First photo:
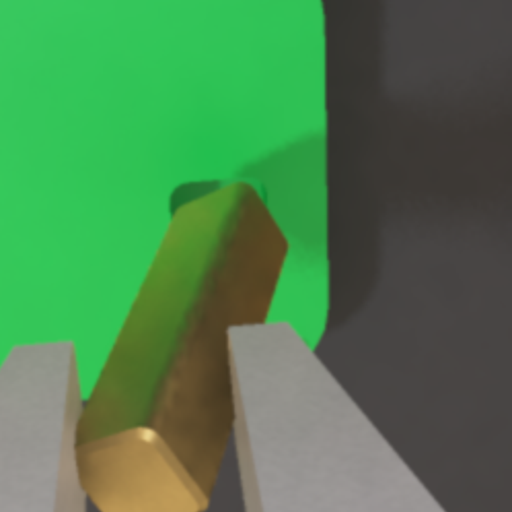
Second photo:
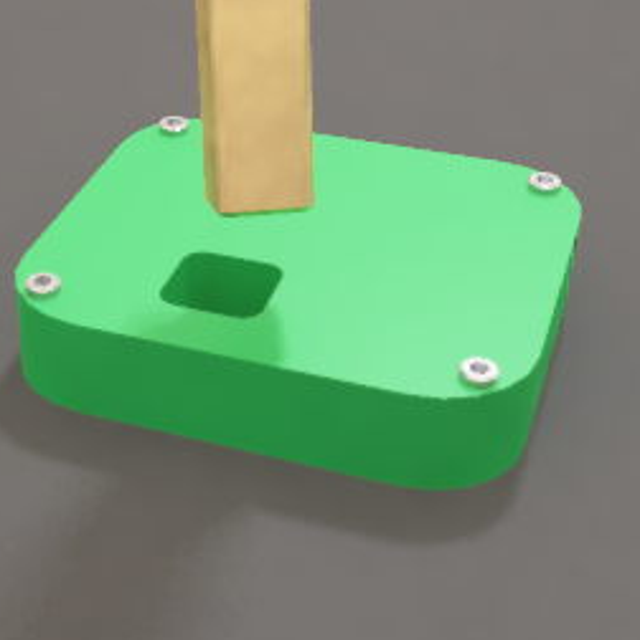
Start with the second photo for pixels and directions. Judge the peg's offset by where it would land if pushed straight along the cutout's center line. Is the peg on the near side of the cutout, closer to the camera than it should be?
Yes

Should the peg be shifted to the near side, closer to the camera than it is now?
No

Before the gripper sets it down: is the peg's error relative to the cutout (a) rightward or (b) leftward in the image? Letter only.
a

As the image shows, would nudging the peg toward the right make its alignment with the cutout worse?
Yes

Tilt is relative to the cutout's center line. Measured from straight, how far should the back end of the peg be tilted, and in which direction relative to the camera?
18°, toward the camera

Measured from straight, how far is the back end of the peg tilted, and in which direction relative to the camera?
18°, away from the camera

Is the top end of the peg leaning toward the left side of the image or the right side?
Left side
